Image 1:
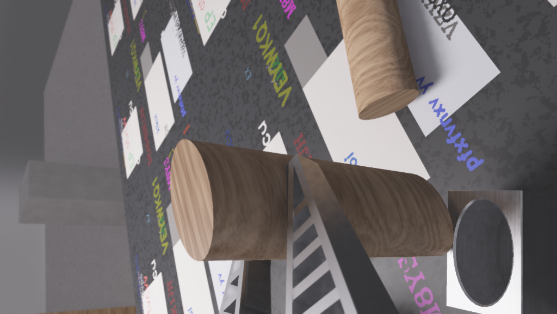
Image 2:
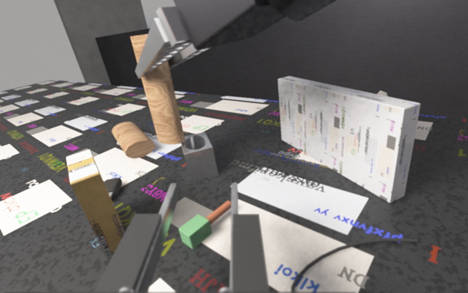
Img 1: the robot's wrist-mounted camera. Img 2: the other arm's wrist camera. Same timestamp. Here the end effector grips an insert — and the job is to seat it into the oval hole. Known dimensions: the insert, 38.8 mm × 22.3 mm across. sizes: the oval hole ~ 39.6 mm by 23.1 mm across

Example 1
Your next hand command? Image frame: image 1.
Turn the insert 36.1 degrees clockwise, as seen from its tail end. Shift the insert 14 mm down in the image and 24 mm closer to the camera. Then guide it straight in.
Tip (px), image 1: (422, 213)
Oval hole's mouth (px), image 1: (481, 251)
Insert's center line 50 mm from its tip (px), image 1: (337, 207)
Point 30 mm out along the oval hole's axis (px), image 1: (433, 252)
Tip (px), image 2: (171, 139)
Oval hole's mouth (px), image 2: (195, 141)
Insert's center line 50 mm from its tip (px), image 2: (160, 95)
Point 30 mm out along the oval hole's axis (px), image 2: (189, 116)
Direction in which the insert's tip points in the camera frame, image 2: [0.12, 0.90, 0.43]
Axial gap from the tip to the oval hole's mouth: 4 mm
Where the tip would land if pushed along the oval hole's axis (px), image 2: (172, 142)
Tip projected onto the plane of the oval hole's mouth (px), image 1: (428, 213)
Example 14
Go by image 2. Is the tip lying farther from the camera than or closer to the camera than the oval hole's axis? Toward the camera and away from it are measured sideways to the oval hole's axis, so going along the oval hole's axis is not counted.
Farther
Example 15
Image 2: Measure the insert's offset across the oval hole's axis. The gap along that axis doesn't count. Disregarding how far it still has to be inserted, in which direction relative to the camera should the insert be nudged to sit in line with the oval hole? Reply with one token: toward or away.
toward
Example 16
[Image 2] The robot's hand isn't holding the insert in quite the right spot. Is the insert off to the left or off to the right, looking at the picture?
It's off to the left.
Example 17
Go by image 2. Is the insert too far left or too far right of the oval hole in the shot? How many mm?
Left, 24 mm
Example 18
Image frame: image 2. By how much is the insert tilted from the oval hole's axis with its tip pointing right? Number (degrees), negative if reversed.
-1.0
